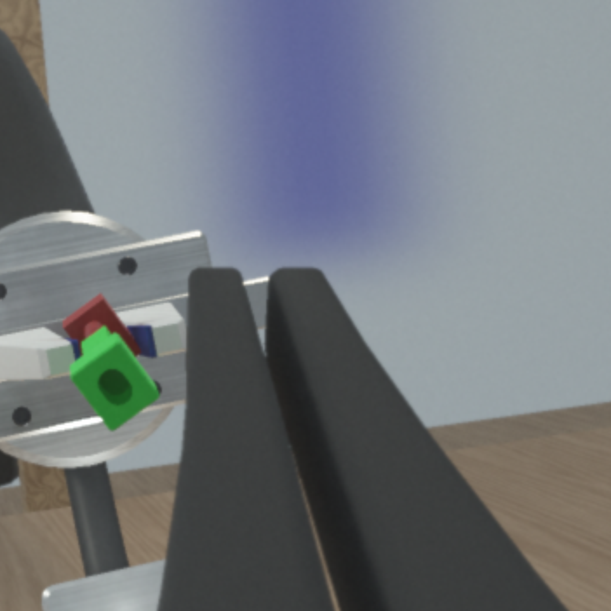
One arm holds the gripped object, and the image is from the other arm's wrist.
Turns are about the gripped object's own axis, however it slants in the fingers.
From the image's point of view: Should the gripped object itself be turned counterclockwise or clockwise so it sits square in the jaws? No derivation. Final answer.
Clockwise

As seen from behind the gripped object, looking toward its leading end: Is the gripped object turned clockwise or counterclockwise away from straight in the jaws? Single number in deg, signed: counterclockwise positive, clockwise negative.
-26

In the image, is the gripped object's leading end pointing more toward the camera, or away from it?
Toward

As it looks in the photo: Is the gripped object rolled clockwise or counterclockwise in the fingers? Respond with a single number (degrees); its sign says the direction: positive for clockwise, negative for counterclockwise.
-26

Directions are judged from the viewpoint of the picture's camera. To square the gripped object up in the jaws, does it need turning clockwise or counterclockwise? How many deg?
Clockwise, 26°
